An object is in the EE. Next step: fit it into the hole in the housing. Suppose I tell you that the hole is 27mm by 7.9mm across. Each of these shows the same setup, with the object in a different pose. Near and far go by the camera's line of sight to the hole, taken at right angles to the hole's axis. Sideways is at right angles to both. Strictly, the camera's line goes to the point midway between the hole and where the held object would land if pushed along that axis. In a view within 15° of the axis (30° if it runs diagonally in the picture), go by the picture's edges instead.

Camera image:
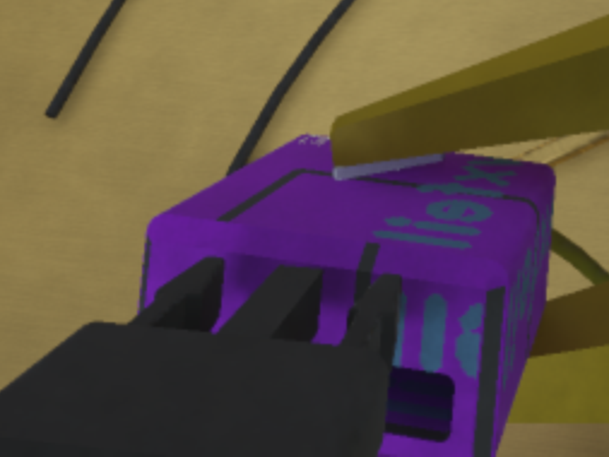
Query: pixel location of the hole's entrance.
(343, 391)
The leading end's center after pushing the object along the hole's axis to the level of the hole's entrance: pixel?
(313, 283)
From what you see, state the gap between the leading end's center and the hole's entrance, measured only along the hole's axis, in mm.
3.7

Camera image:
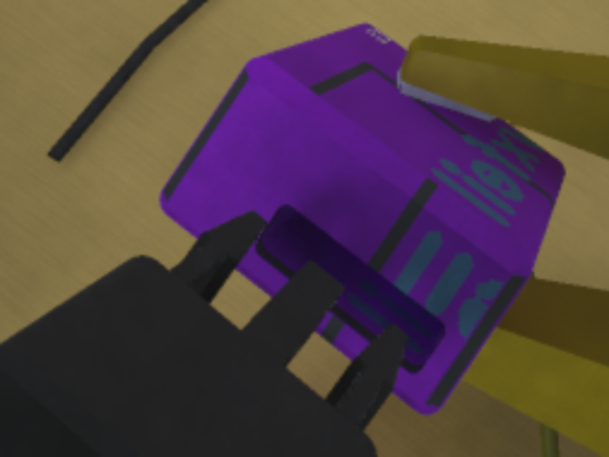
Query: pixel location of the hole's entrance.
(348, 288)
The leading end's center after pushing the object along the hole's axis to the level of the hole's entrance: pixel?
(346, 259)
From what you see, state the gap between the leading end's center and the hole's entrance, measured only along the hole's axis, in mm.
11.1

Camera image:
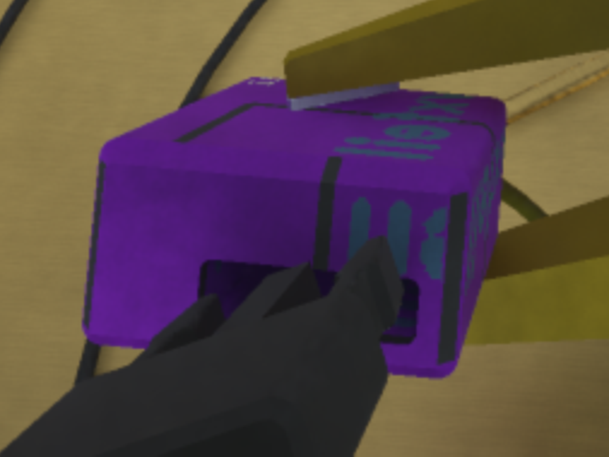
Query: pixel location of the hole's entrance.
(307, 302)
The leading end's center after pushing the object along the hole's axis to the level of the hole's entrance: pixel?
(309, 283)
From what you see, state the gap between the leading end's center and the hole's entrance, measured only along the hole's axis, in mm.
3.4

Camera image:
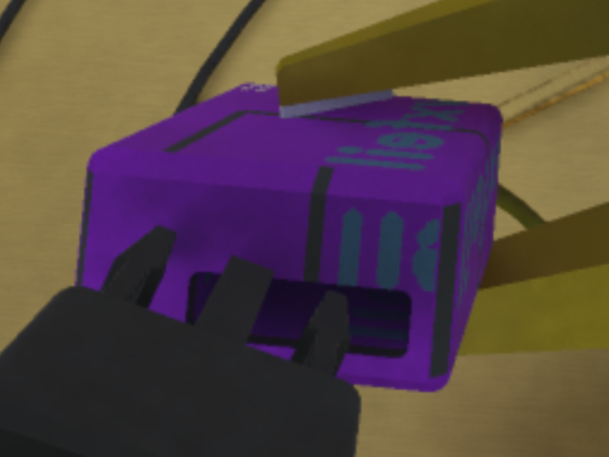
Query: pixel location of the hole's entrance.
(297, 314)
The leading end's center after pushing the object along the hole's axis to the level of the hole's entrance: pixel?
(249, 280)
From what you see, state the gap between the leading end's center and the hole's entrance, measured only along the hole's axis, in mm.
2.7

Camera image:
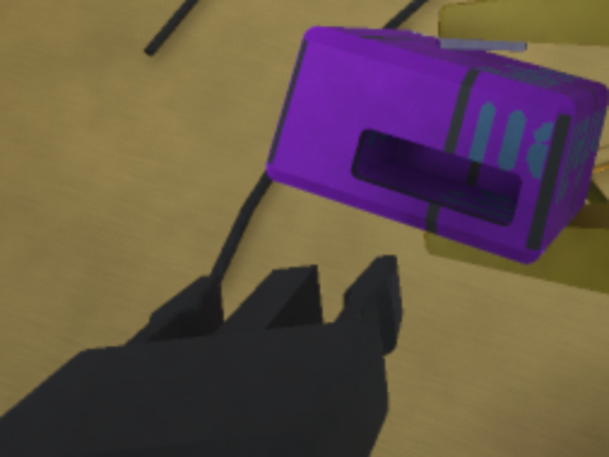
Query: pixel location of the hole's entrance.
(434, 176)
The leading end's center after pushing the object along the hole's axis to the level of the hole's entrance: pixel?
(398, 237)
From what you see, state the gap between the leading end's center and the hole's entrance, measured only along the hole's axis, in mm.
30.9

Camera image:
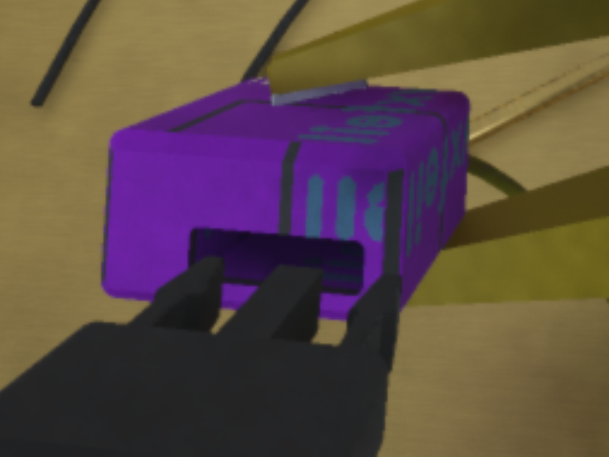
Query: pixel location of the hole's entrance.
(274, 261)
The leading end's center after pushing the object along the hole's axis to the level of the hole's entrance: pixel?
(369, 223)
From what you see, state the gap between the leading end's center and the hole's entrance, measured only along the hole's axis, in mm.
23.8

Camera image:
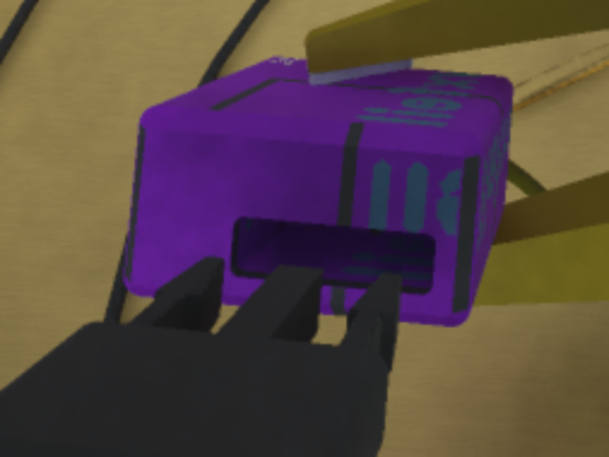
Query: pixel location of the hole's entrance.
(332, 255)
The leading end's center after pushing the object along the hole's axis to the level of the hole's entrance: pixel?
(332, 255)
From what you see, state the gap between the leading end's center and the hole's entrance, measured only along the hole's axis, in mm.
12.0

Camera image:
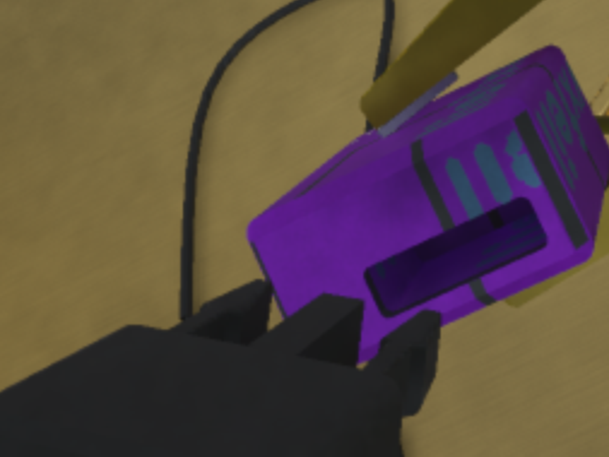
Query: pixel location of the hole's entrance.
(454, 258)
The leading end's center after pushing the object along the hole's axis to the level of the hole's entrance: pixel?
(402, 245)
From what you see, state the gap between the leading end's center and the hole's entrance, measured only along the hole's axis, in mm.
22.7
